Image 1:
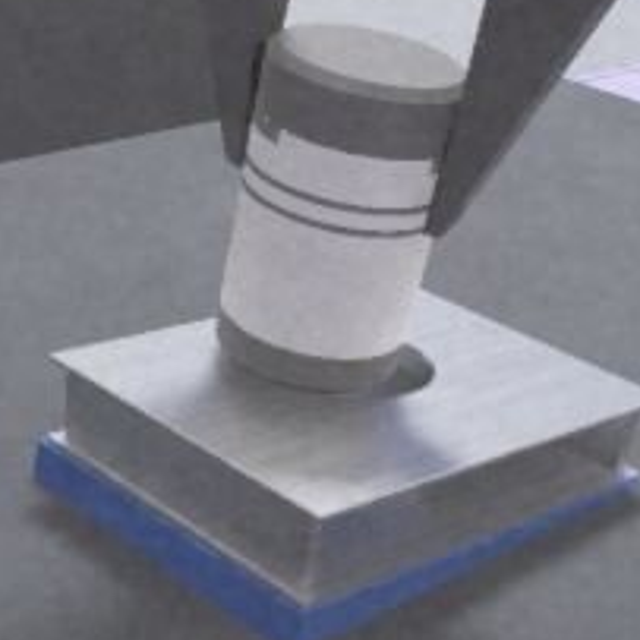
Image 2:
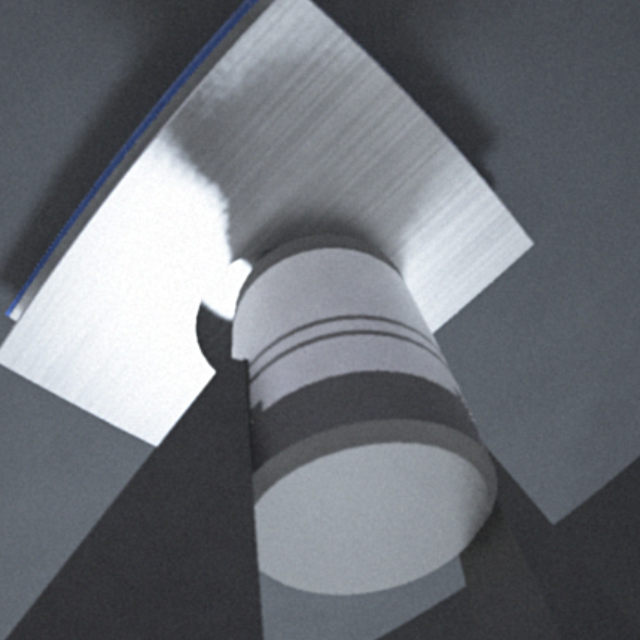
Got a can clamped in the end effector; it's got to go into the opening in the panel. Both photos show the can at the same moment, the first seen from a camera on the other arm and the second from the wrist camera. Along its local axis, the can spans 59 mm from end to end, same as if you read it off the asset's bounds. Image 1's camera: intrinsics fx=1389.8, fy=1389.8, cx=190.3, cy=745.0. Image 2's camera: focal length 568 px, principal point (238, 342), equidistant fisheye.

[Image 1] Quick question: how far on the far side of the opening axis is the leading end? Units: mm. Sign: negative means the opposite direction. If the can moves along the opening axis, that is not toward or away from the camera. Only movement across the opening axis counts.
-5
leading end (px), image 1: (304, 353)
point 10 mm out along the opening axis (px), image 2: (291, 354)
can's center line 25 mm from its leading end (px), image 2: (338, 382)
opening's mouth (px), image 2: (285, 326)
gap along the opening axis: 2 mm

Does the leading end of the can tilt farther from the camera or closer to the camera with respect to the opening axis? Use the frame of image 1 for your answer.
farther
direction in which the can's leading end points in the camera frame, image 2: [0.00, -0.56, 0.83]
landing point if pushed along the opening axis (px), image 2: (320, 307)
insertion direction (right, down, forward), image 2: [-0.07, -0.61, 0.79]
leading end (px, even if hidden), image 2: (321, 312)

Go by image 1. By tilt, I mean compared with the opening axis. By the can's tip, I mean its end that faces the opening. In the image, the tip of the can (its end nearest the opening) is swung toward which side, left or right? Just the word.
left

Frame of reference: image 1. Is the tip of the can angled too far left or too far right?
Too far left
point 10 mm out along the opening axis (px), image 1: (347, 312)
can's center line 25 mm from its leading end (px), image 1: (330, 236)

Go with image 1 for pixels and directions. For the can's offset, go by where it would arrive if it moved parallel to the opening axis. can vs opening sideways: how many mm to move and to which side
8 mm, right
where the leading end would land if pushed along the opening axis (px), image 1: (303, 361)
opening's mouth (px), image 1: (340, 358)
